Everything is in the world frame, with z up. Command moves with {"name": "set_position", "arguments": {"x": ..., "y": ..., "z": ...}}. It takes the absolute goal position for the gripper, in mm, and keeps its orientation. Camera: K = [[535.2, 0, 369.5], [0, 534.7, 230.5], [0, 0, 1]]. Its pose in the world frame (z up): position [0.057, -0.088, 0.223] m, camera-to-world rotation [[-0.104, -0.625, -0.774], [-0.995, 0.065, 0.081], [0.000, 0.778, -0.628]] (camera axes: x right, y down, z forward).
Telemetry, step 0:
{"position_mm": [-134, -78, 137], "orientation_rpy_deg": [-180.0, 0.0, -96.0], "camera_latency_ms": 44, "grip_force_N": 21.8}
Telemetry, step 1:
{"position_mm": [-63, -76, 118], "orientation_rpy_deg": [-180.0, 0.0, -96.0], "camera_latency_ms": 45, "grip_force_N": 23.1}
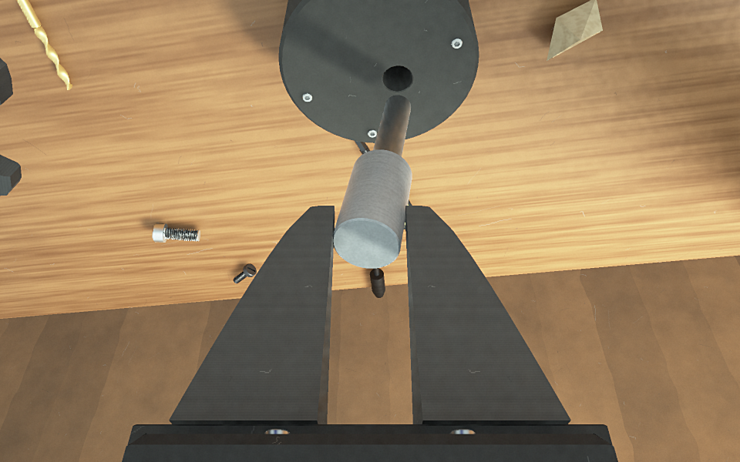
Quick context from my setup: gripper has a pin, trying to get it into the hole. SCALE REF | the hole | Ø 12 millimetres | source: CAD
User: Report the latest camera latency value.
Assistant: 45 ms

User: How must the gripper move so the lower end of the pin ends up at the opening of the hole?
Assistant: {"name": "set_position", "arguments": {"x": -60, "y": -76, "z": 105}}
